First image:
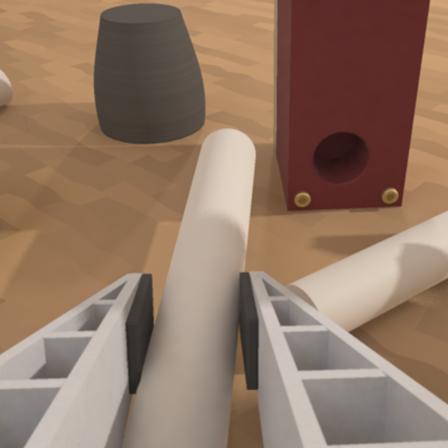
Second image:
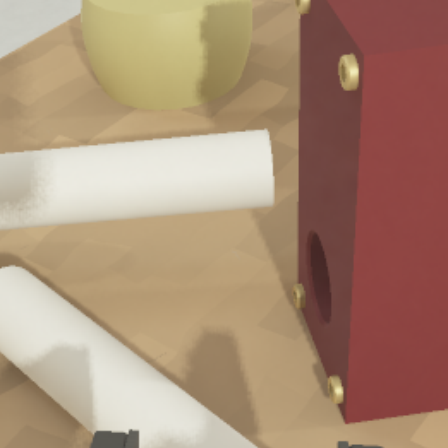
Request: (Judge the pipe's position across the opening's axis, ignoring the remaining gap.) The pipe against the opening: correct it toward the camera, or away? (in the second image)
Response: toward the camera
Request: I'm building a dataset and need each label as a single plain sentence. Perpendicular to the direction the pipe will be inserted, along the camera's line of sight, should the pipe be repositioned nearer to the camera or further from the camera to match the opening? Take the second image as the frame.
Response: It should be repositioned nearer to the camera.
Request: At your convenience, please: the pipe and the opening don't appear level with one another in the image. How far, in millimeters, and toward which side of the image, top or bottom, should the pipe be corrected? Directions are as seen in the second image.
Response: Toward the bottom, 27.7 mm
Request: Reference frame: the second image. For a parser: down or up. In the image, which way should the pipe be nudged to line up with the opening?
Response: down
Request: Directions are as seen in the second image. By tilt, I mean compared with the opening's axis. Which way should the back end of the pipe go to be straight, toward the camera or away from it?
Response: Toward the camera, by 5°.
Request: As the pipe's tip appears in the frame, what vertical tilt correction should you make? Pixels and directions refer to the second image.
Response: Tip tilted up
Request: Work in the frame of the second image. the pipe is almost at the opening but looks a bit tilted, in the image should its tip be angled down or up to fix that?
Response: its tip should be angled up.
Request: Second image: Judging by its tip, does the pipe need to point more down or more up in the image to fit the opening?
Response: up
